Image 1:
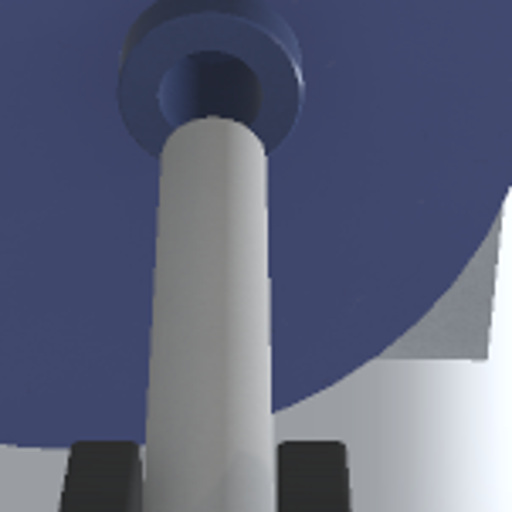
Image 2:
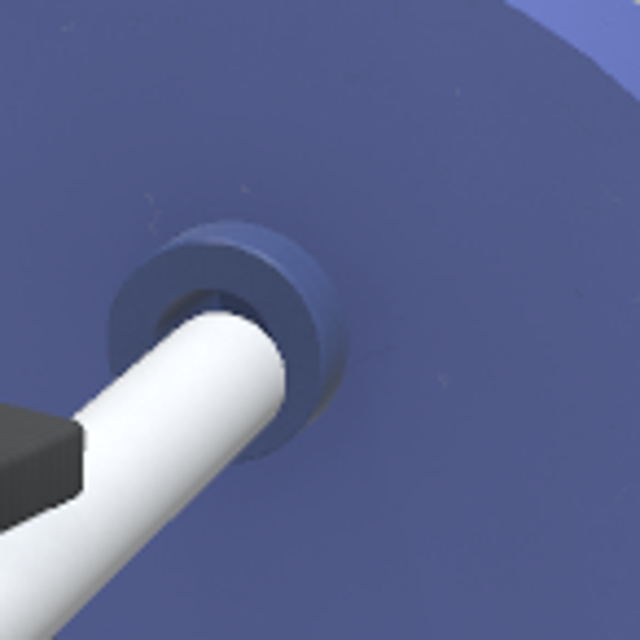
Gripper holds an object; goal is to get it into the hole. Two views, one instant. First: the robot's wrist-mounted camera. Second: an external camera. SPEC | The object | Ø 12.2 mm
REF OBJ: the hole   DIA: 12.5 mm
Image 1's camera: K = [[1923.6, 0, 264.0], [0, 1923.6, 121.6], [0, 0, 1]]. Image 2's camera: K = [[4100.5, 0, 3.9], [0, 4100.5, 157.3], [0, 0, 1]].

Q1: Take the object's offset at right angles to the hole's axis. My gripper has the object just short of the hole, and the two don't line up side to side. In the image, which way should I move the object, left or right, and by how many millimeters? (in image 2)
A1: Left, 3.8 mm
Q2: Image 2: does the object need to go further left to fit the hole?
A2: yes
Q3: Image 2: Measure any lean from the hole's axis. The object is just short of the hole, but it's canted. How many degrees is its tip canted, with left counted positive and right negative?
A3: +3°
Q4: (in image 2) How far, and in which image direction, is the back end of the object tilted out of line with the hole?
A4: 3° to the right
